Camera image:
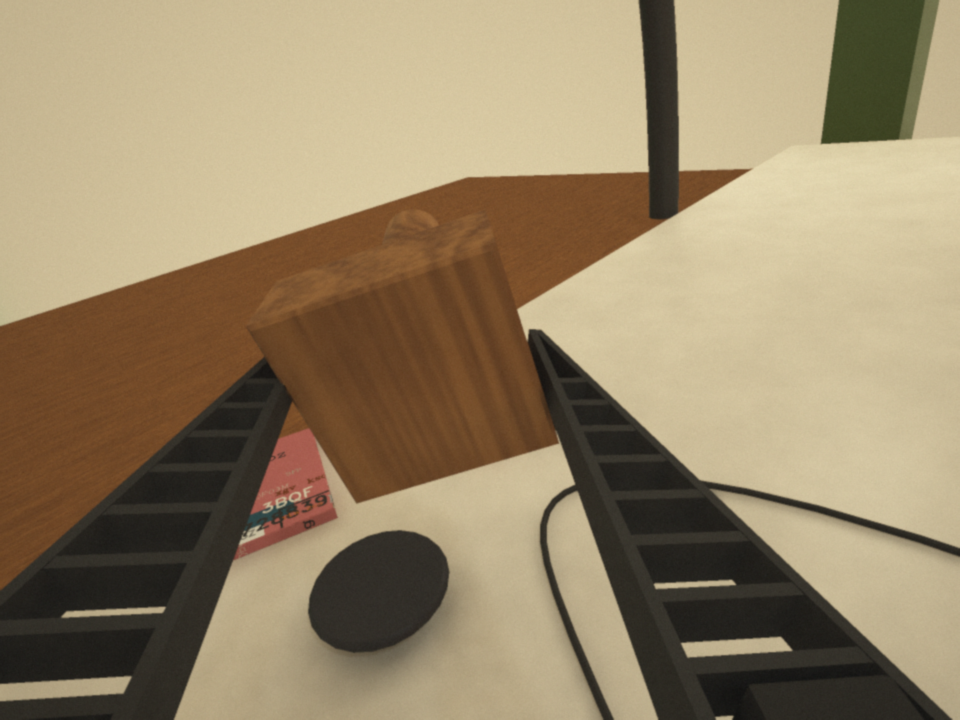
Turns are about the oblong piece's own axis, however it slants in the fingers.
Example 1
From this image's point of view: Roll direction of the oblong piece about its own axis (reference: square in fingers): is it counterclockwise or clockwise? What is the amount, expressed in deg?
Counterclockwise, 21 degrees
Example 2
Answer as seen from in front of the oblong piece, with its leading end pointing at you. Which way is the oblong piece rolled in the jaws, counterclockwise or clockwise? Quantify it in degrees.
Clockwise, 21 degrees
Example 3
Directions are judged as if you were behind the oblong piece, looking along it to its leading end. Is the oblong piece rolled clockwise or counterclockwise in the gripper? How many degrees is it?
Counterclockwise, 21 degrees
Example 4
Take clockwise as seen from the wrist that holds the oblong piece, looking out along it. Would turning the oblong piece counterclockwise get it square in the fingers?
No
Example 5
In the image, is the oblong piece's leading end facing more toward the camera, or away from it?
Away
